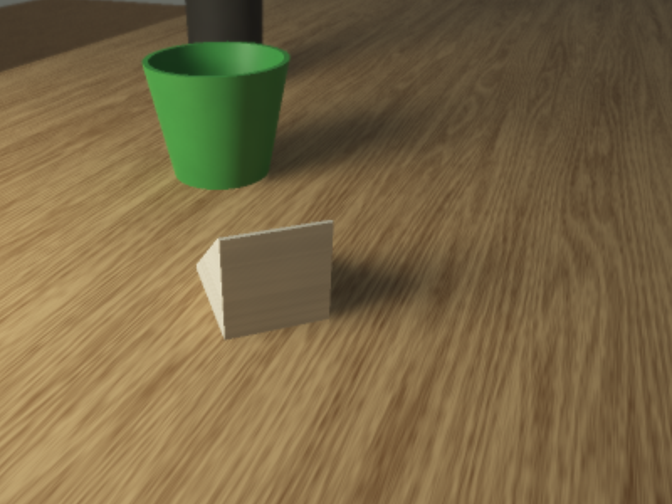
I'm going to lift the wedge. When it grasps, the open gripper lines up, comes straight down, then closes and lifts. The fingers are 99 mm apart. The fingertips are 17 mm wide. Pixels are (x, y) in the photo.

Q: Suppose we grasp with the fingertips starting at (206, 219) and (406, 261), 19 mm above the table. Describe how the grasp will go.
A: It slips out of the fingers as they lift.
